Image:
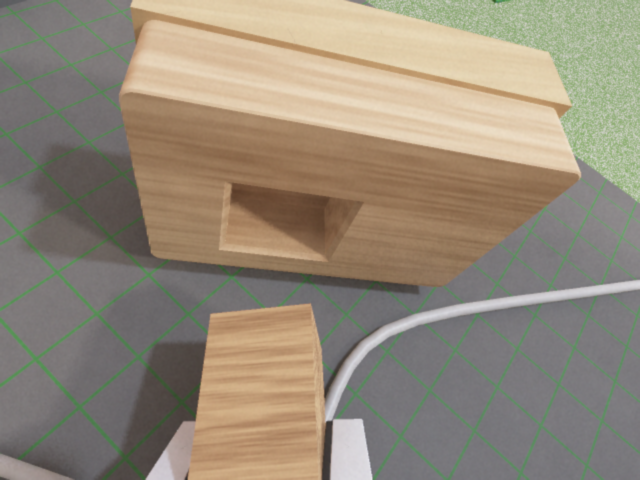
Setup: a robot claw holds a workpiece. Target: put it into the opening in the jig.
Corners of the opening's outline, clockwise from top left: (231, 186), (356, 204), (325, 259), (224, 247)
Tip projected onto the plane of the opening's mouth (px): (275, 248)
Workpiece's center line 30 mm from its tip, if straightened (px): (263, 447)
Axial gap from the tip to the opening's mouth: 28.0 mm
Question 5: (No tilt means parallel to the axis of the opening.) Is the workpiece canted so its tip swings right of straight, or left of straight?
Left
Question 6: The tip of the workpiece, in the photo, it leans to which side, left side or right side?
left
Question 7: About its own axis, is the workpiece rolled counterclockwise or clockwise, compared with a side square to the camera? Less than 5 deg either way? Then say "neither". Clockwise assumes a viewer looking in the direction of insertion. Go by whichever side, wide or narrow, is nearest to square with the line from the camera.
Counterclockwise
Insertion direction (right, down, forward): [0.00, -0.87, 0.50]
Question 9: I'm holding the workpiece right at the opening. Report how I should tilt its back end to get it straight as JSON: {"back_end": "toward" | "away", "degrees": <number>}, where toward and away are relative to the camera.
{"back_end": "away", "degrees": 11}
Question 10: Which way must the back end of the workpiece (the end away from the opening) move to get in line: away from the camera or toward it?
Away from the camera
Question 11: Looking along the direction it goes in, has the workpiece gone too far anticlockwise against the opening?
Yes
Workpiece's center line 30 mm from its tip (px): (267, 443)
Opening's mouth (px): (284, 228)
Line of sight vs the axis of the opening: 59 deg
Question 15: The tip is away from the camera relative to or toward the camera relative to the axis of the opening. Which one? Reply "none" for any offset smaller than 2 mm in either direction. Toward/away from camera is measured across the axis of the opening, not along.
Away
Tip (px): (270, 332)
